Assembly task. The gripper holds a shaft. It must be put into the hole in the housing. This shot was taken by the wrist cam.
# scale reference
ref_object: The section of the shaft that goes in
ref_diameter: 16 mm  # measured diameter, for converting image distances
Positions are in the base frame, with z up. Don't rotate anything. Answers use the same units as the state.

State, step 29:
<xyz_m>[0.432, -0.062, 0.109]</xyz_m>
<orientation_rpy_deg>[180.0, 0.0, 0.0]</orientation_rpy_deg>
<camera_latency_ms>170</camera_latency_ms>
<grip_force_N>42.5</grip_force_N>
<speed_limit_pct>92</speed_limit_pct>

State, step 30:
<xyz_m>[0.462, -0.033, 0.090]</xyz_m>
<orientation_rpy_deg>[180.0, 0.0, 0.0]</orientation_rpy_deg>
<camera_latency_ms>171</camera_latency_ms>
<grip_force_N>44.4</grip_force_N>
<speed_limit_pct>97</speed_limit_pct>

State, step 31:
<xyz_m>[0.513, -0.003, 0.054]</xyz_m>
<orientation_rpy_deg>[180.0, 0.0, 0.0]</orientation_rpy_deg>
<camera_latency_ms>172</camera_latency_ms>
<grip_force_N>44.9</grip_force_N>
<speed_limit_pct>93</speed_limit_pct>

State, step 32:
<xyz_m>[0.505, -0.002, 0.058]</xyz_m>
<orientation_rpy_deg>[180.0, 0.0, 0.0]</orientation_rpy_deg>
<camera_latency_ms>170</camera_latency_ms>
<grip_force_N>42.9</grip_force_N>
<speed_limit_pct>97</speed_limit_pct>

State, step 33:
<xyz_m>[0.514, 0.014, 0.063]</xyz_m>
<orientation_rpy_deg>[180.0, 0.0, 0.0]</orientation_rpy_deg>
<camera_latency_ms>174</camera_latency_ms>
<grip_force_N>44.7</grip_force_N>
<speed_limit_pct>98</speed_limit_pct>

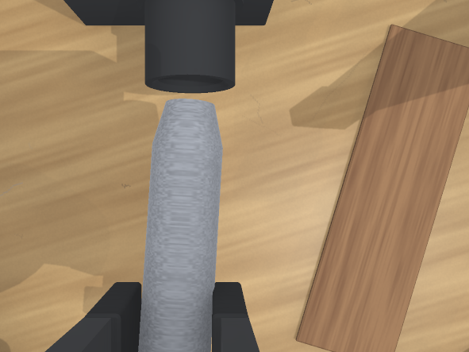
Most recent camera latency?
174 ms
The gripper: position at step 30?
[0.462, -0.033, 0.090]
